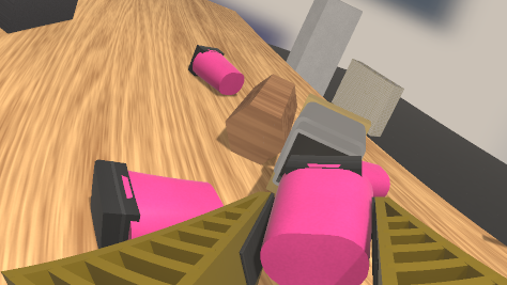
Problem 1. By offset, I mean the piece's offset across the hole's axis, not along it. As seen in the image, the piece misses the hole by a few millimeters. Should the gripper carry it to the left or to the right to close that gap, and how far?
To the left, 6 mm

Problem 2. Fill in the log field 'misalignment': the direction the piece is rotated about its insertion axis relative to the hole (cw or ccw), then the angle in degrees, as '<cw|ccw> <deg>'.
ccw 25

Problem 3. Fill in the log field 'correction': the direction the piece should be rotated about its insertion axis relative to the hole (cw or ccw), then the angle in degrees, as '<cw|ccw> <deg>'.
cw 25

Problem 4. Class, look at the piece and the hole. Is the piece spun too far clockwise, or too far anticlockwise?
anticlockwise

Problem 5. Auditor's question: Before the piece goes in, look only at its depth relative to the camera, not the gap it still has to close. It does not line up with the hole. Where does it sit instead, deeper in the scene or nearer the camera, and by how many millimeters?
Nearer the camera, 2 mm

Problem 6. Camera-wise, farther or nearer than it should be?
Nearer
